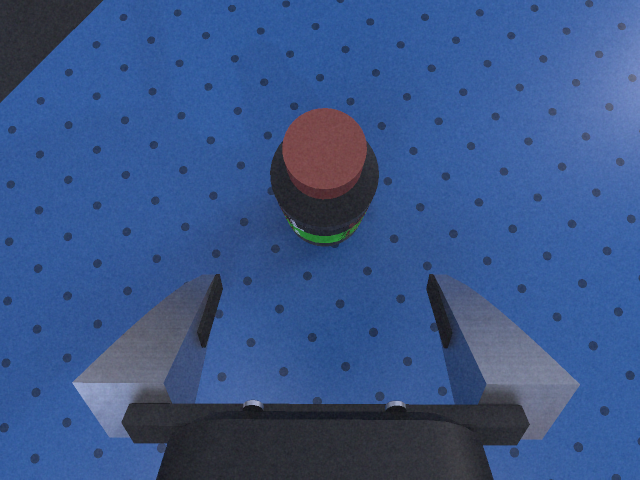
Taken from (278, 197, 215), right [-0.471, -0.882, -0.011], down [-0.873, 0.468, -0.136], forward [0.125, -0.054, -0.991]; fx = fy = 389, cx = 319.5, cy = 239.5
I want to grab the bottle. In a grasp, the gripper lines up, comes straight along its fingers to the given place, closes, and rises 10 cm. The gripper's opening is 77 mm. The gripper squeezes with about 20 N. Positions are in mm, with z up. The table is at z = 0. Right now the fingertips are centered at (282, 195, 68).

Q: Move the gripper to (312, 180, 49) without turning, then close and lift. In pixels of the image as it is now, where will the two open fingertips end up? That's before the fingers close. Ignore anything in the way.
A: (235, 206) and (412, 205)

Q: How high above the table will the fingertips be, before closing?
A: 49 mm

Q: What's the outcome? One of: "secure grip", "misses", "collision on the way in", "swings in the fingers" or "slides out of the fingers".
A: secure grip

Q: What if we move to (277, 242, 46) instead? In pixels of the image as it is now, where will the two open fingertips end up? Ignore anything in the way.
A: (142, 346) and (325, 347)

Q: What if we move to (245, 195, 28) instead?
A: (279, 355) and (446, 356)

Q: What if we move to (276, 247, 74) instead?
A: (93, 365) and (312, 366)

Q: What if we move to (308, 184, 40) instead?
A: (236, 222) and (404, 222)

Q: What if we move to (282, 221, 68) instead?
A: (160, 313) and (367, 313)

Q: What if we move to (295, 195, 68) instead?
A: (206, 250) and (410, 250)

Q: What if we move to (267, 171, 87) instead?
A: (293, 286) and (531, 286)
